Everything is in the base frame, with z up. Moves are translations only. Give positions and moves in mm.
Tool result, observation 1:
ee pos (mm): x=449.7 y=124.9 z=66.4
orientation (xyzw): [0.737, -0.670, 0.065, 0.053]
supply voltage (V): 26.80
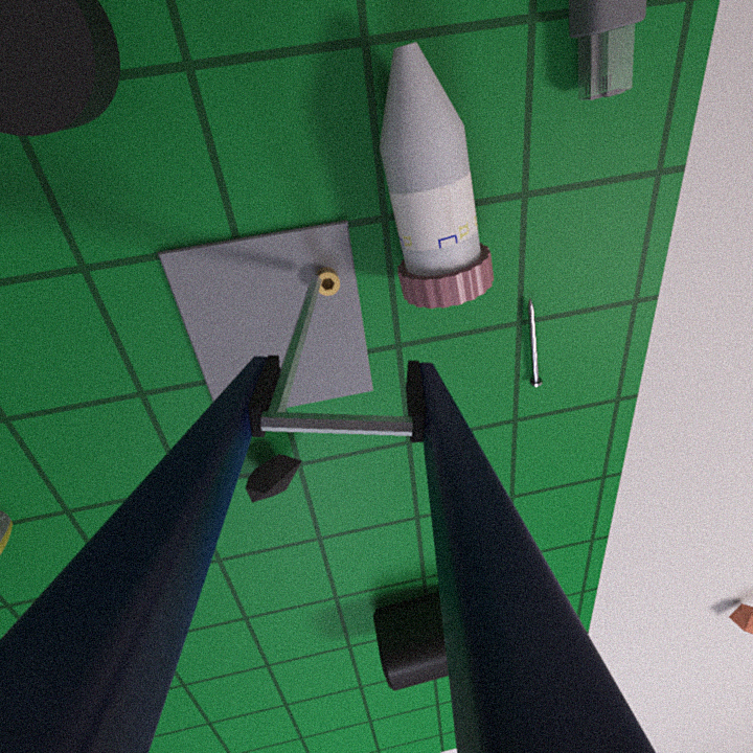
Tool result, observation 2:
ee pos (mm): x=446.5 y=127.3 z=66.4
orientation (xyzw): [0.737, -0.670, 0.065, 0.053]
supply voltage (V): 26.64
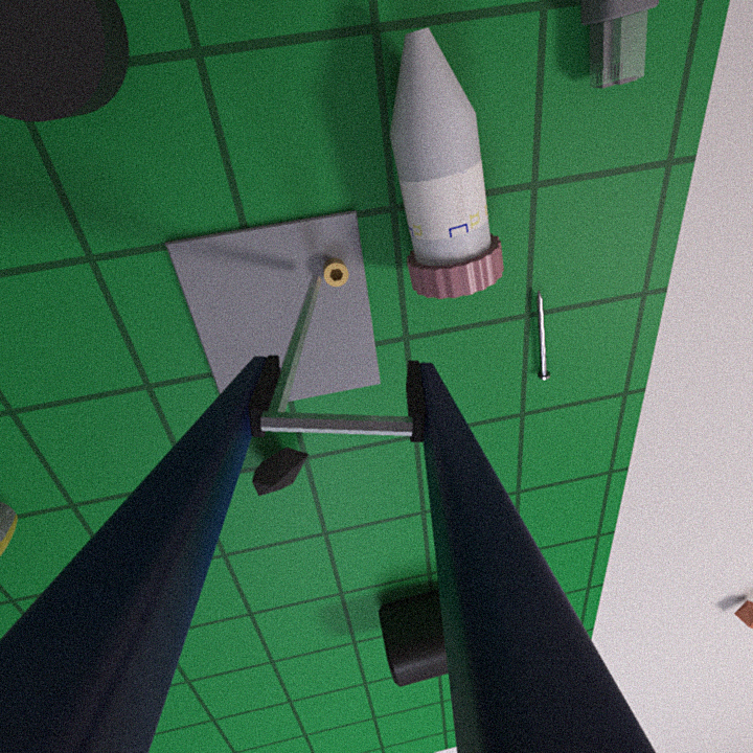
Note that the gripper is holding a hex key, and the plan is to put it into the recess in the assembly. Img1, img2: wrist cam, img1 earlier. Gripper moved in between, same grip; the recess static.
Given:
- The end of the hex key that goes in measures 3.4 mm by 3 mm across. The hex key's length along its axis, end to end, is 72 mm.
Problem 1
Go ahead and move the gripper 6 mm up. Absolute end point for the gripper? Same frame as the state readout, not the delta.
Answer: x=446.5 y=127.3 z=72.4
